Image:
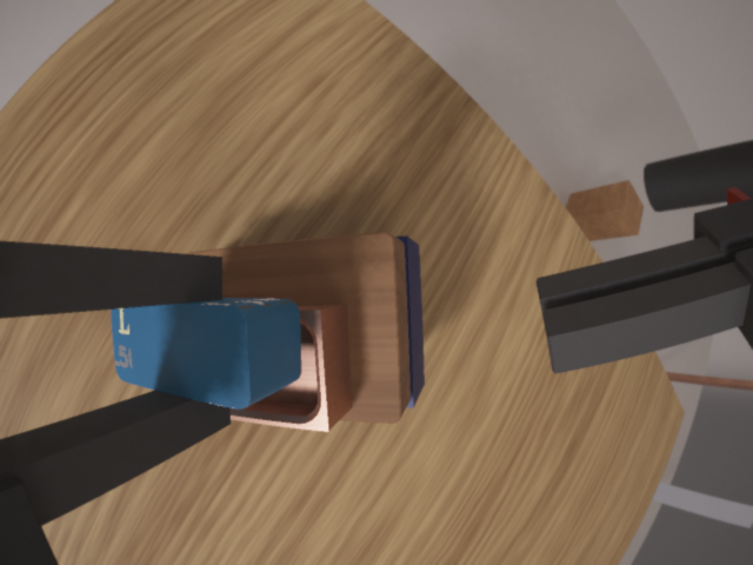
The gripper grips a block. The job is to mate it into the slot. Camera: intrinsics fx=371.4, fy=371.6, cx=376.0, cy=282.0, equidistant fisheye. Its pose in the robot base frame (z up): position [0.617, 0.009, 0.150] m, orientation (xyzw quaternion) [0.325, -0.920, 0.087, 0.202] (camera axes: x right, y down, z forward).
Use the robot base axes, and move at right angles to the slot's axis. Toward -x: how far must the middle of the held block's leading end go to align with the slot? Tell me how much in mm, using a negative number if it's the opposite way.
6.9
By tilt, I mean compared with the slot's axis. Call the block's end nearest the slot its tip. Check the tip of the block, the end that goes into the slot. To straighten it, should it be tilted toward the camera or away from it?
Away from it
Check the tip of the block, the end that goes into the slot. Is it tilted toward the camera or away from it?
Toward the camera
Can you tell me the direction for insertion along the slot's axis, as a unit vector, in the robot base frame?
[-0.48, -0.42, -0.77]
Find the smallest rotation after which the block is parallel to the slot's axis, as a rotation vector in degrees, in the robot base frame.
[1, -1, 0]
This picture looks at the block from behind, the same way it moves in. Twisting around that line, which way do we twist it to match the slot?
Counterclockwise.
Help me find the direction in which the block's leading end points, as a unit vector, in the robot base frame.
[-0.49, -0.44, -0.75]
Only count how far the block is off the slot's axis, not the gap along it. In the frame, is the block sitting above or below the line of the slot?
Above
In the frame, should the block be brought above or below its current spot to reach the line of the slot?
Below
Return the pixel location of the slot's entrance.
(231, 367)
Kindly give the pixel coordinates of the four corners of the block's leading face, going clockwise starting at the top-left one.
(169, 296), (299, 298), (302, 383), (173, 365)
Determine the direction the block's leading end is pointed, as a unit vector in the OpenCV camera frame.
[0.27, -0.01, 0.96]
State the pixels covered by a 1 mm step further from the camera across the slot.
2.3
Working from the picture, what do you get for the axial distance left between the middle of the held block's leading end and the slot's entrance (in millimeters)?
0.9 mm
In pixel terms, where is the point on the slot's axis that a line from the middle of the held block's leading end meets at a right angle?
(229, 368)
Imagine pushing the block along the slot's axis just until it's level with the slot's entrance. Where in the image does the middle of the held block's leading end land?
(228, 336)
